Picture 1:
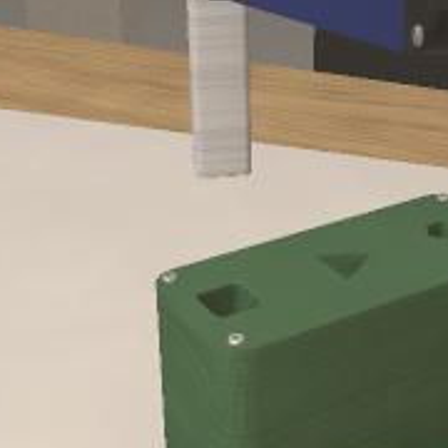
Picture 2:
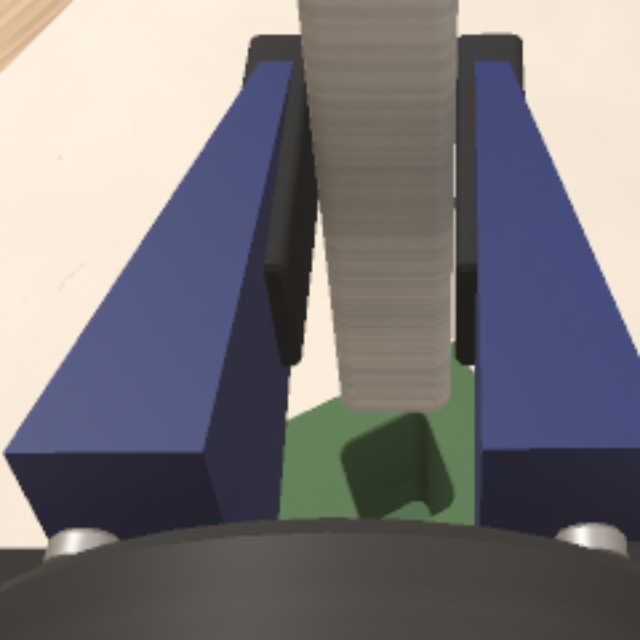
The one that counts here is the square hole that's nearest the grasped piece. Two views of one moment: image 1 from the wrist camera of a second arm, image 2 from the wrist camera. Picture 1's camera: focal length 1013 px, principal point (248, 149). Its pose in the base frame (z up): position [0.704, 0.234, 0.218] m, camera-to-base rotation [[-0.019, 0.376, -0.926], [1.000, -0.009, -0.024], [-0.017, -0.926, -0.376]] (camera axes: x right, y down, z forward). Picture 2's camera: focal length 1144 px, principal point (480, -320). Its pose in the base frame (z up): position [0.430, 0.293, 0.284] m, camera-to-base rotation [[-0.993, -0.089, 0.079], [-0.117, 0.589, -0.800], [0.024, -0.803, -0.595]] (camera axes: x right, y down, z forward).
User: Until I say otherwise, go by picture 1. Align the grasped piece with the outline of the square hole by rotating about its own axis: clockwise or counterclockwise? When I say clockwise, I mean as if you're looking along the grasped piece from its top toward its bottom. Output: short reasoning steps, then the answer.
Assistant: Across its bottom, its midline runs from (194, 167) to (249, 164)
Matched to the square hole, that would run from (197, 172) to (245, 160)
So it's rolled about 24° clockwise
Answer: Counterclockwise

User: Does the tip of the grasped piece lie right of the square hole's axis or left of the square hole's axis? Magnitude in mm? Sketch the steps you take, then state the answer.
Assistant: Bottom at (222, 166), square hole at (229, 298)
Gap along the axis ≈ 41.7 mm
Pushed straight in, it lands at (226, 297)
Its miss has a component of 3.5 px left
Scale that way ≈ 3.43 px/mm
Offset = 3.5 / 3.43 = 1.0 mm
Answer: 1.0 mm left

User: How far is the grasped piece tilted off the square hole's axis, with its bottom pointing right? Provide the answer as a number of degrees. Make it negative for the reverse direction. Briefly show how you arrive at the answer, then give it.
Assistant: Bottom at (222, 166)
30 mm back along its center line: (219, 62)
If it were straight, that would be at (219, 62)
The difference has a component of 0.0 px left
At about 3.77 px/mm, that's 0.0 / 3.77 = 0.0 mm
Its top leans asin(0.0 / 30) = 0° that way
Answer: 0

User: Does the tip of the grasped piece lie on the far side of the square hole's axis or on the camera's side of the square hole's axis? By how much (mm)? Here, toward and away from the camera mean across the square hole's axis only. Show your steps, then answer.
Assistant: Picture 1: bottom at (222, 166), square hole at (229, 298)
Picture 2: bottom at (397, 353), square hole at (397, 474)
Let g be the gap along the axis, d the offset away from picture 1's camera, and s the offset to the right in picture 1
s ≈ -1.0 mm
In picture 1 it looks 36.3 mm out along the axis: 0.86 g + 0.51 d = 36.3
In picture 2 it looks 0.9 mm across the axis (right is positive): 0.98 d - 0.18 s = 0.9
Solving: g = 41.8 mm, d = 0.7 mm
Answer: 0.7 mm to the far side
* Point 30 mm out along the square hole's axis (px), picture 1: (226, 205)
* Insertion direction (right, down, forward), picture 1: [0.02, 0.93, 0.38]
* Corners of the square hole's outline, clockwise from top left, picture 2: (337, 448), (422, 405), (459, 501), (369, 549)
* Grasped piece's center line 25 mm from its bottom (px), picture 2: (393, 267)
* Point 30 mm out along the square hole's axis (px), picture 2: (393, 396)
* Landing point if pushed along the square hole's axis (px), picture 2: (402, 467)
